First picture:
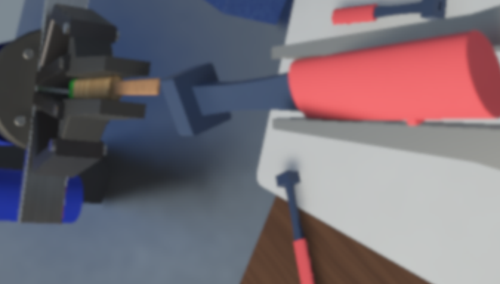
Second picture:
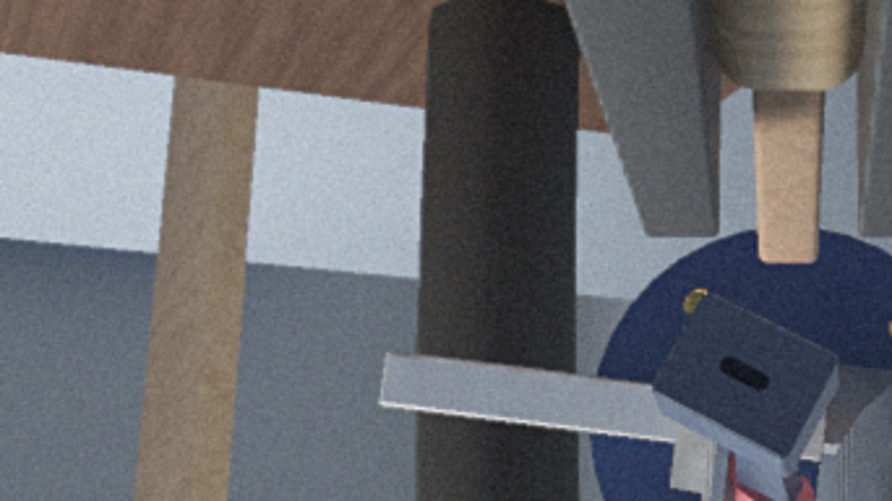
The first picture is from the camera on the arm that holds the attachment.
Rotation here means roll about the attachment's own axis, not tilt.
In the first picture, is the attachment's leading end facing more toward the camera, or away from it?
Away

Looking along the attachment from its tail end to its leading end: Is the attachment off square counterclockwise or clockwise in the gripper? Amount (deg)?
Counterclockwise, 21 degrees

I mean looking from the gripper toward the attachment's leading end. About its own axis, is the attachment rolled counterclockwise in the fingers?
Yes

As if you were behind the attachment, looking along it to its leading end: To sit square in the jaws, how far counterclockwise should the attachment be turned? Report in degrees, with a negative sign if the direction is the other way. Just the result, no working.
-21
